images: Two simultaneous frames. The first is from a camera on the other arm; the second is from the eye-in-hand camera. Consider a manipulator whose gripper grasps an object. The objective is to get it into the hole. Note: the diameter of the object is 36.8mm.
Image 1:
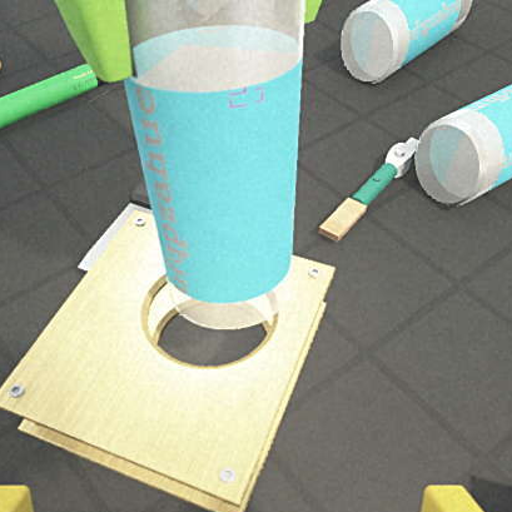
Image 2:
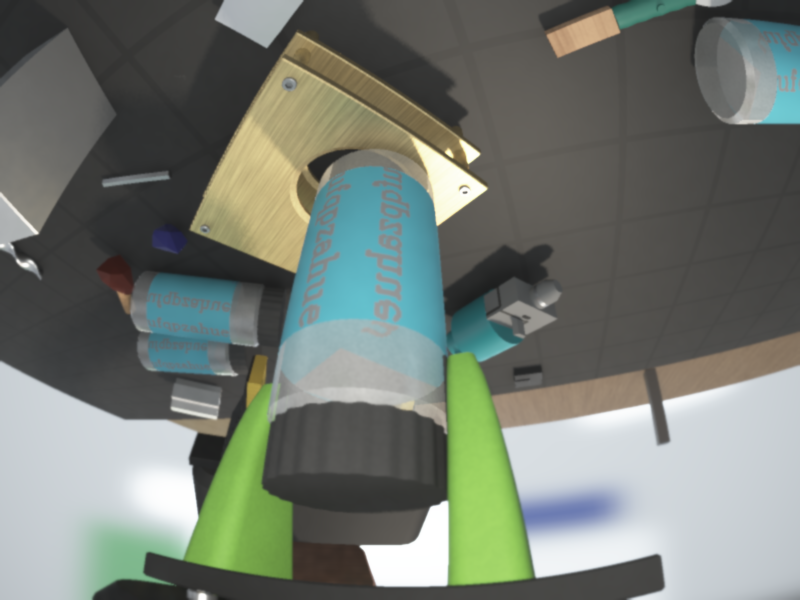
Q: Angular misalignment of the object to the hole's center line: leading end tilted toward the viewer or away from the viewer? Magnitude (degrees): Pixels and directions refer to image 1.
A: 8° toward
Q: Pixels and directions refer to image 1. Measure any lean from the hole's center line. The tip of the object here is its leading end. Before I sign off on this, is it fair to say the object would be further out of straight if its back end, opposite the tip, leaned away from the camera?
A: Yes
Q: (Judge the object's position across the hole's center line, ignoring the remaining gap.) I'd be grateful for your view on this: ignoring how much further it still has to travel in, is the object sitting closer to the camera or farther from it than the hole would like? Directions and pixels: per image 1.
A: farther
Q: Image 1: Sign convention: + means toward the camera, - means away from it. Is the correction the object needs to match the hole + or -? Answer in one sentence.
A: The correction is +.
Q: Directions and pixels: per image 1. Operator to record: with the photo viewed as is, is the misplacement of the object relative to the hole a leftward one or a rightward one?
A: Rightward
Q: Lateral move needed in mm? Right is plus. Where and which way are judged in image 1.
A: -7 mm
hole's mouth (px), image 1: [209, 309]
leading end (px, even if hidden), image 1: [230, 290]
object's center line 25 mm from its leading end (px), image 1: [224, 220]
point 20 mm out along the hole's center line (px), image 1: [205, 264]
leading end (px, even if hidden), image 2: [376, 195]
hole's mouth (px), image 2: [353, 198]
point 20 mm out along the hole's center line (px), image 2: [348, 244]
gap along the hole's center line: 3 mm
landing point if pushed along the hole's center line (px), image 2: [376, 190]
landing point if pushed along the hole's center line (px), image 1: [230, 296]
